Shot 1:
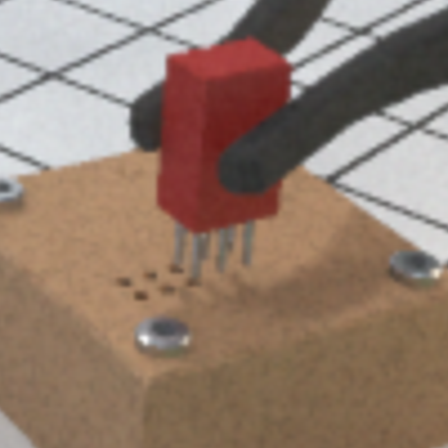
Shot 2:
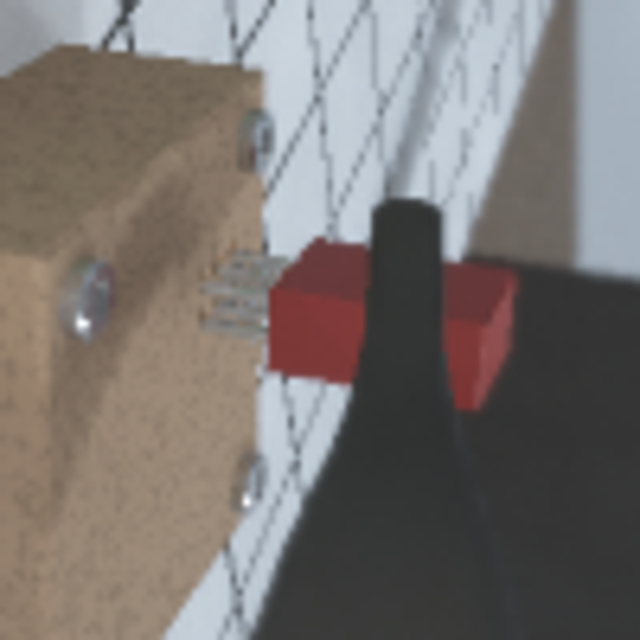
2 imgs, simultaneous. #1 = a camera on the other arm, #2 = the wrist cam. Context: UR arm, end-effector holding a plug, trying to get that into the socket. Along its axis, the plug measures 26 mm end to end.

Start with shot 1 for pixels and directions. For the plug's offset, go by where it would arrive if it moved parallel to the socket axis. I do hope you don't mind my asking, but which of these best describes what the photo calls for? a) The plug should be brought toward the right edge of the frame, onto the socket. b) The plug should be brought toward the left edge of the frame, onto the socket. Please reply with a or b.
b

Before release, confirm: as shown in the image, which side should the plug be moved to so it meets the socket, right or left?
Left

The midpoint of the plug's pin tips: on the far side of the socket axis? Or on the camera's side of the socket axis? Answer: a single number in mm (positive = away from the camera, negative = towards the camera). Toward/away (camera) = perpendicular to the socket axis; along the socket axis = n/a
2

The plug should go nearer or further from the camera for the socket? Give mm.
Nearer, 2 mm.

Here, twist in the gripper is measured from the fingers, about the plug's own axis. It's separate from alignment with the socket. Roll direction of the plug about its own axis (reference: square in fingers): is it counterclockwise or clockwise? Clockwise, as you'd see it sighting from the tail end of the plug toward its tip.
Clockwise
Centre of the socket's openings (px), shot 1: (159, 282)
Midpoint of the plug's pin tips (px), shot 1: (212, 263)
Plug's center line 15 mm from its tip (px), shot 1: (222, 145)
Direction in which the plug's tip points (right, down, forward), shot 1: [-0.04, 0.90, 0.43]
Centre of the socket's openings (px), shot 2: (218, 282)
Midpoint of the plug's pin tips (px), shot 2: (219, 289)
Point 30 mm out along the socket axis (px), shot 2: (532, 330)
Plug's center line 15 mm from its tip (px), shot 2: (379, 317)
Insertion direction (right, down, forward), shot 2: [-0.97, -0.11, 0.19]
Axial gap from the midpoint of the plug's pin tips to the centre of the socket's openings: 2 mm
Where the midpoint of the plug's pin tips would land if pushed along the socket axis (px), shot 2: (194, 285)
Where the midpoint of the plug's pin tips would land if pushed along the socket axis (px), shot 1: (210, 280)
